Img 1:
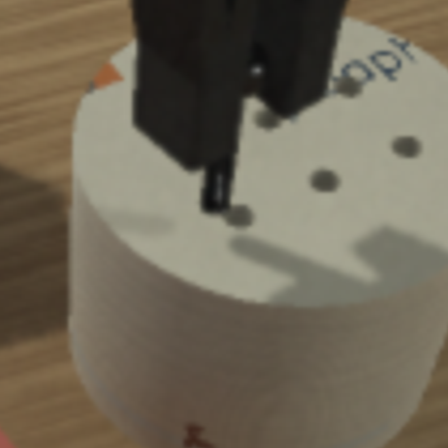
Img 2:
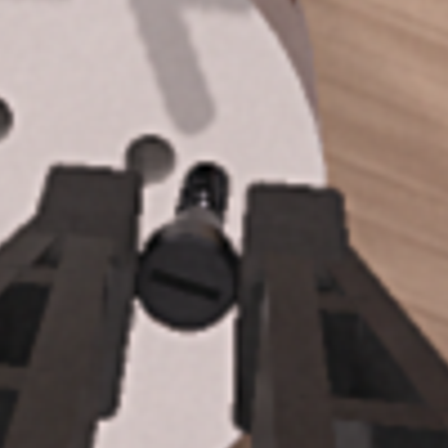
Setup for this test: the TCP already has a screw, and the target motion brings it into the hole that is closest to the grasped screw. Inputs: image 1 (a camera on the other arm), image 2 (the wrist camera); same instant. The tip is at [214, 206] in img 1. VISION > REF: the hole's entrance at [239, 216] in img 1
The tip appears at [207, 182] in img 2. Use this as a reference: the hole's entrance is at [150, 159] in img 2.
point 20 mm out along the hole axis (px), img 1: [259, 91]
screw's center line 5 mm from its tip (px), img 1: [218, 175]
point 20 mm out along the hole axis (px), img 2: [138, 236]
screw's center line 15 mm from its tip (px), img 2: [193, 249]
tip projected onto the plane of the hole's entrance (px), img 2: [208, 167]
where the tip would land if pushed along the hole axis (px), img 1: [210, 231]
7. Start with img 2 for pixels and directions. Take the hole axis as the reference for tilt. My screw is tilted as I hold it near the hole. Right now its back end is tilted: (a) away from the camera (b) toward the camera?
a
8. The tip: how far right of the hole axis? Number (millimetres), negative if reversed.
+4.8
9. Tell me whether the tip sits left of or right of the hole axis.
right
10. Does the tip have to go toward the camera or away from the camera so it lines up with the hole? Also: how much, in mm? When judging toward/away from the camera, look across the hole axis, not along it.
0.1 mm toward
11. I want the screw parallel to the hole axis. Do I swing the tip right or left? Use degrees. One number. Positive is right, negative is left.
-3
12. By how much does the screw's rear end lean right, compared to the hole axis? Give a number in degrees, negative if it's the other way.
-3
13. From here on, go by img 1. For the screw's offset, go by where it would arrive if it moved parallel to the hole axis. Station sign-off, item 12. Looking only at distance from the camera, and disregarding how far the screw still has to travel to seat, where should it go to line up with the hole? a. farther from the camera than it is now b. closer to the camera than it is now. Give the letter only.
a
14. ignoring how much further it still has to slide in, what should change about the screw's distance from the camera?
make it farther
